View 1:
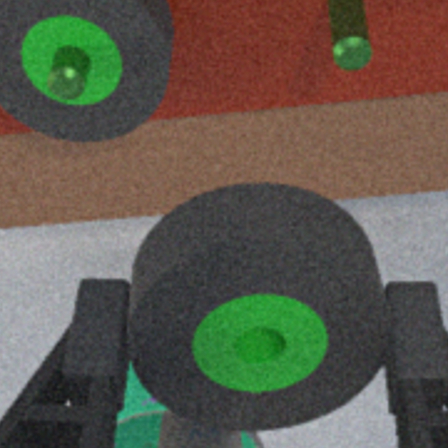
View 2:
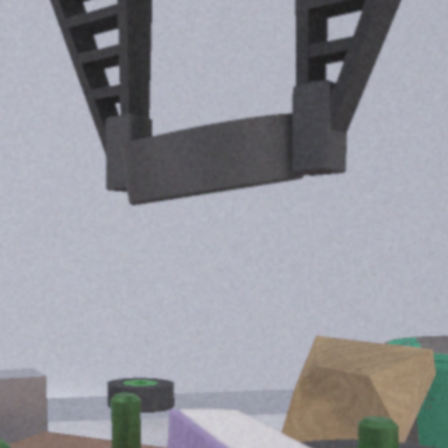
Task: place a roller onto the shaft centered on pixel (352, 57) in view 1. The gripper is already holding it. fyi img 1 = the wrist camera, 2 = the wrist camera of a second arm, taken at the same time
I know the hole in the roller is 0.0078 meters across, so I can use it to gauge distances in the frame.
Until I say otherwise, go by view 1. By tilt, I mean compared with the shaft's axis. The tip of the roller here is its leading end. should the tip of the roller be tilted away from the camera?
no

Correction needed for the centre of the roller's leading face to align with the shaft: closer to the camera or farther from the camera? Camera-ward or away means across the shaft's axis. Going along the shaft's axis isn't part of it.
Closer

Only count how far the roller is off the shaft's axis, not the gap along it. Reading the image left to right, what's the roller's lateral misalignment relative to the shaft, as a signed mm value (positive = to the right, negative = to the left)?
-19 mm

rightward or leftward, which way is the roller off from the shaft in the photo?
leftward

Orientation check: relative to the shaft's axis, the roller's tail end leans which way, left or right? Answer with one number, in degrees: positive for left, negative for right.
-4

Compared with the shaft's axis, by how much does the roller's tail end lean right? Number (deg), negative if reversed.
4
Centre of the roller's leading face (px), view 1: (254, 282)
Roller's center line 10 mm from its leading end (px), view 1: (258, 324)
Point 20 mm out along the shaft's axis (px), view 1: (360, 119)
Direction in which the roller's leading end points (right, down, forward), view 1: [-0.05, -0.68, 0.74]
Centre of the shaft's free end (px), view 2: (125, 394)
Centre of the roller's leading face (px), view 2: (214, 193)
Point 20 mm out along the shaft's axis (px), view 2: (123, 315)
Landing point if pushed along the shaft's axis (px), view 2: (217, 395)
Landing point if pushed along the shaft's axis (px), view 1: (255, 109)
